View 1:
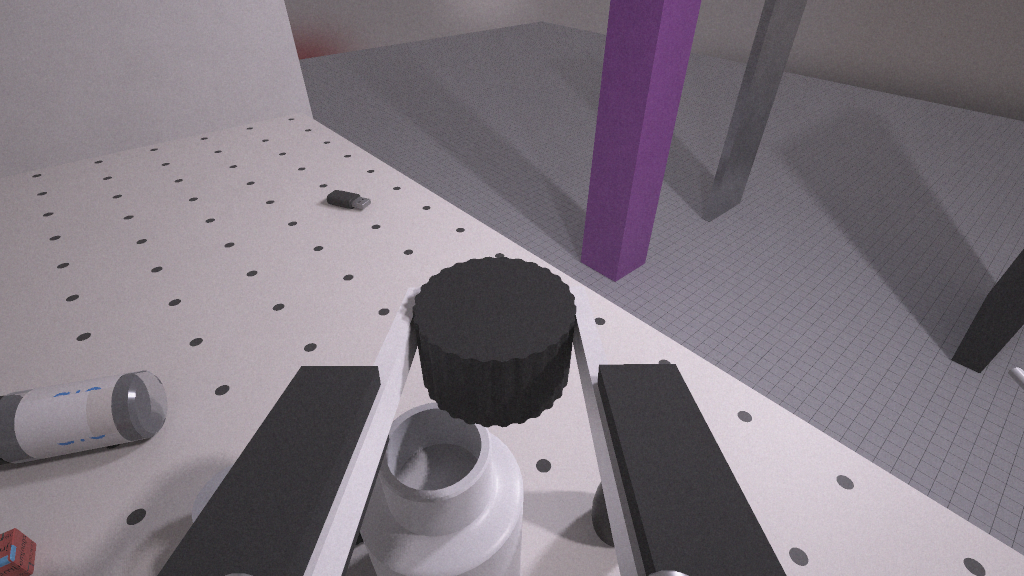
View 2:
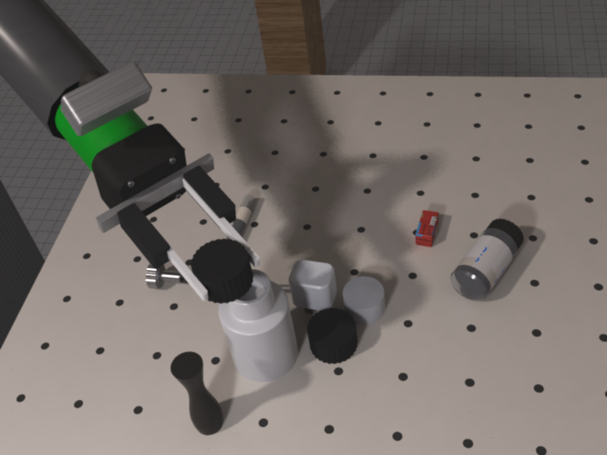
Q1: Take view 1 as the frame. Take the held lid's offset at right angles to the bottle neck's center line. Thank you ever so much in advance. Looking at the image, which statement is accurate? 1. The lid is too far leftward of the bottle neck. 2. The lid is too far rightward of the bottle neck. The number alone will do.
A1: 2

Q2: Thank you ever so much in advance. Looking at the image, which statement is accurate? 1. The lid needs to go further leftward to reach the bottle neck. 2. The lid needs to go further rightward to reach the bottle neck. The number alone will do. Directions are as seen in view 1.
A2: 1

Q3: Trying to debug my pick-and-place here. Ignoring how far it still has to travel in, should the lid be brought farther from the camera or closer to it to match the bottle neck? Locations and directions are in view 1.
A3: Closer

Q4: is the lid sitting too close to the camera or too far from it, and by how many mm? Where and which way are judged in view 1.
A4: too far from the camera, 4 mm
